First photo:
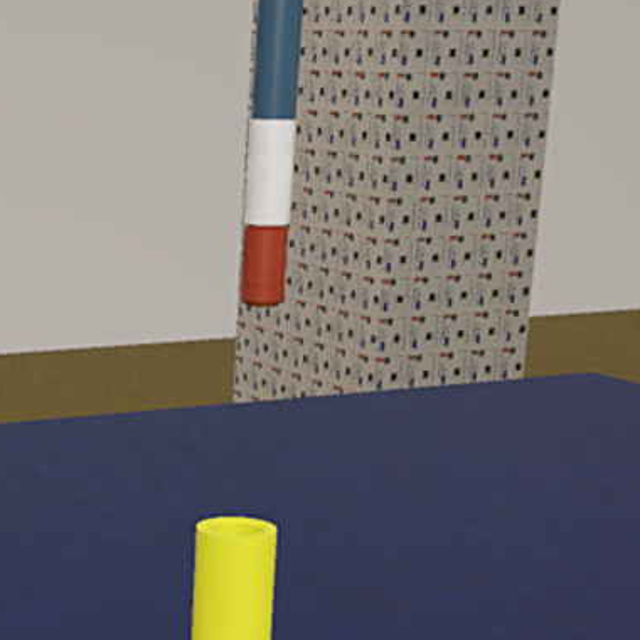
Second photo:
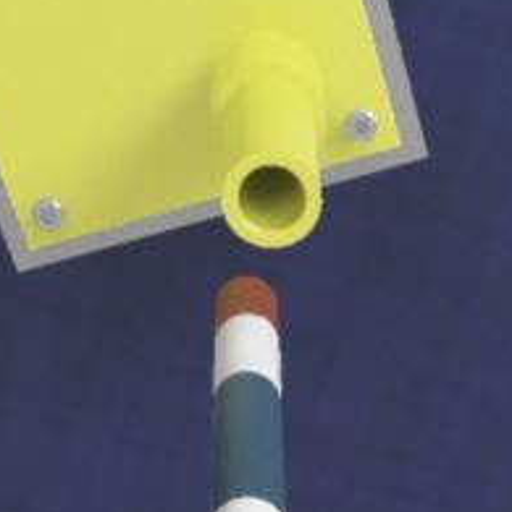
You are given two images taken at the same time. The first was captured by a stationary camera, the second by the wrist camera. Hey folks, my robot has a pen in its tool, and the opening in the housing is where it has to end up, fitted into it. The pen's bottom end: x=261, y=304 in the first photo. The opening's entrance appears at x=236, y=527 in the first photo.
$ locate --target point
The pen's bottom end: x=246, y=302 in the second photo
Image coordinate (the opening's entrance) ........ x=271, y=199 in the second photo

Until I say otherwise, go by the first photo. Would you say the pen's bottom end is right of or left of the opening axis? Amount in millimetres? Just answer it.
Right, 2 mm

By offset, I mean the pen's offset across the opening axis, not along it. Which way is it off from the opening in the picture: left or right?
Right
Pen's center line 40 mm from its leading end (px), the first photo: x=276, y=62
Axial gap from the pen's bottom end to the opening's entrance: 39 mm

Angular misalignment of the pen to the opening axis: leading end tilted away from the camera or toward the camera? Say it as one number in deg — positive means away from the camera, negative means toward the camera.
0
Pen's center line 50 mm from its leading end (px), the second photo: x=247, y=476

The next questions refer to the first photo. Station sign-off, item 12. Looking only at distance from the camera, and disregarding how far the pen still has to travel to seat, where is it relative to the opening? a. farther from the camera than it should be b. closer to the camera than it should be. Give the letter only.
a
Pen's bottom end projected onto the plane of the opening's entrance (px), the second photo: x=246, y=200
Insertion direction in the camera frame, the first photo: [0.00, 0.95, 0.31]
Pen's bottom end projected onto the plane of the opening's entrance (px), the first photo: x=249, y=524
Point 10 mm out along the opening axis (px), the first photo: x=239, y=472
